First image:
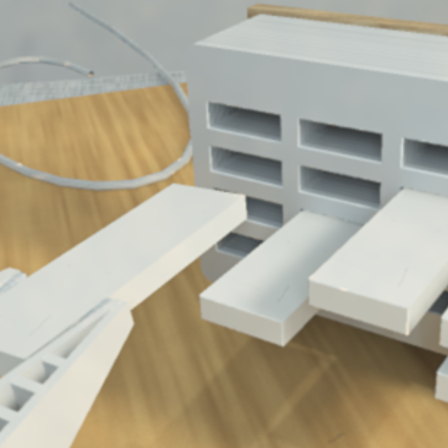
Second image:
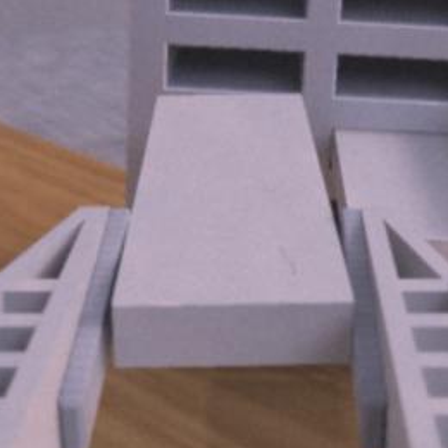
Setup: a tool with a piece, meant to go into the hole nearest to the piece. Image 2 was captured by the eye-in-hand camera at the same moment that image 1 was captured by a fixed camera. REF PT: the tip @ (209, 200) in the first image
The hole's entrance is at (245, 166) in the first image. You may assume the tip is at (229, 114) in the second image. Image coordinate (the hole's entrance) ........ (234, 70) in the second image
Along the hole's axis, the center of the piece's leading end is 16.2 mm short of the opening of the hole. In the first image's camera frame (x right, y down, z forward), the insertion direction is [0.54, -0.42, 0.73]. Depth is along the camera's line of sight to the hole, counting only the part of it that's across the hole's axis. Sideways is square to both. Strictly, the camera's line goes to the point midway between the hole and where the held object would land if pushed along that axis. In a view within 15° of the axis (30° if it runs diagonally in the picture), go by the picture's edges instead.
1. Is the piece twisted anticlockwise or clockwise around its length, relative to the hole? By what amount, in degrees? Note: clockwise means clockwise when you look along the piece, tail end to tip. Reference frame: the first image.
anticlockwise, 3°
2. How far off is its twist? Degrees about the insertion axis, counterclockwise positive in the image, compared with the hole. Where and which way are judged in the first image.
+3
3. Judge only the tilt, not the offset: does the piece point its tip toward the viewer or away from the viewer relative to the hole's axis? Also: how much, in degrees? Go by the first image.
away, 2°
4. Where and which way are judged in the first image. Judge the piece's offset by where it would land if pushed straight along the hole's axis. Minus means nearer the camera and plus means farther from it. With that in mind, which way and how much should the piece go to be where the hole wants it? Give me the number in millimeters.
-1.8 mm
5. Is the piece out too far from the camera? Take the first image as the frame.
Yes
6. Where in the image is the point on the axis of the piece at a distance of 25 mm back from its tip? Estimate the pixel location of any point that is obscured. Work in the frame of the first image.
(149, 243)
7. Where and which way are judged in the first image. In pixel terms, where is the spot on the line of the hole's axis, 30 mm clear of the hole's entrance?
(175, 213)
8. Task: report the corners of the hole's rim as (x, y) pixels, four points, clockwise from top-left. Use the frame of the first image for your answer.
(209, 146), (281, 161), (281, 186), (211, 170)
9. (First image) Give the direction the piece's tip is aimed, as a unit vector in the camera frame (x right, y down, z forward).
[0.51, -0.41, 0.76]
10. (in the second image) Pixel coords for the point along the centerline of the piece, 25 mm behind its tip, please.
(230, 165)
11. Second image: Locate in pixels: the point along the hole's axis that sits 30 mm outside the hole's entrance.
(227, 123)
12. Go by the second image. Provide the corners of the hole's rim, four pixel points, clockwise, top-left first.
(167, 45), (304, 52), (301, 95), (165, 88)
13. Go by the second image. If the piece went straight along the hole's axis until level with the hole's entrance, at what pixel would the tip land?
(233, 87)
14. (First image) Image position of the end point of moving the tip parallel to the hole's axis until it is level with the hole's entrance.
(245, 175)
